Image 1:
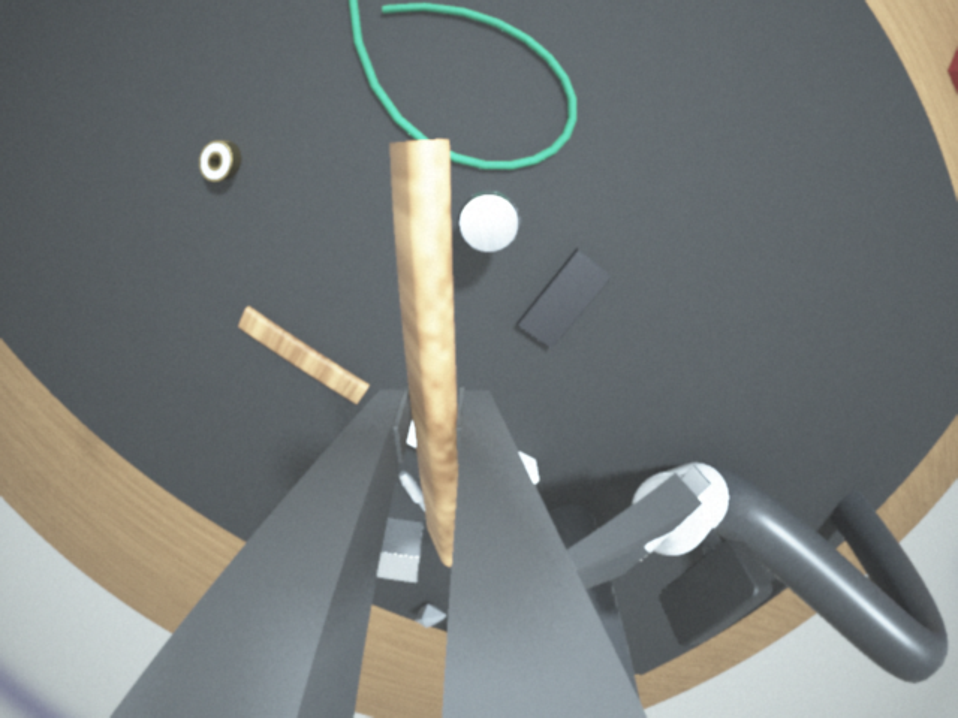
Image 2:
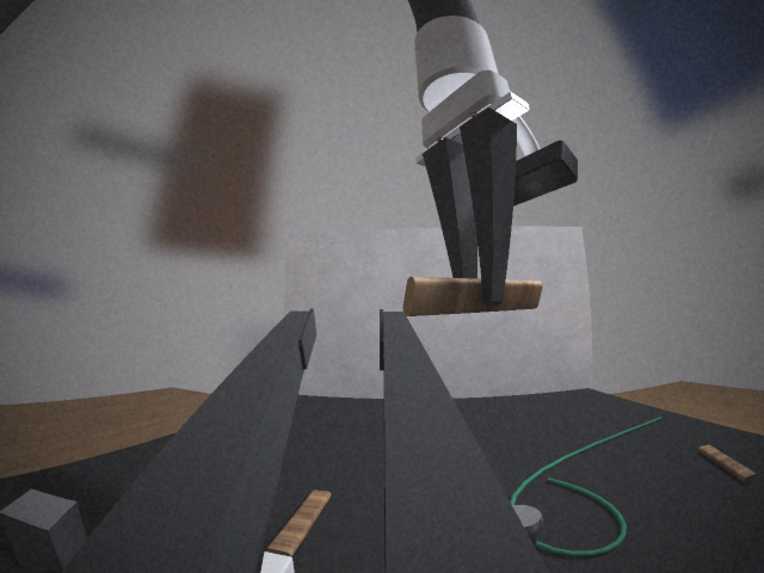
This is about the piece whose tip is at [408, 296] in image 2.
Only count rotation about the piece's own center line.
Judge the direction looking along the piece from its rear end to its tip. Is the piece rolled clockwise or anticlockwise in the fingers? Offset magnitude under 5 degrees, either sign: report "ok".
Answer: anticlockwise
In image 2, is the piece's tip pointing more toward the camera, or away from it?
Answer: toward
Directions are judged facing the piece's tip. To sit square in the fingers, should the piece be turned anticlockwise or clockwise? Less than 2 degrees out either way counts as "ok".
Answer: anticlockwise
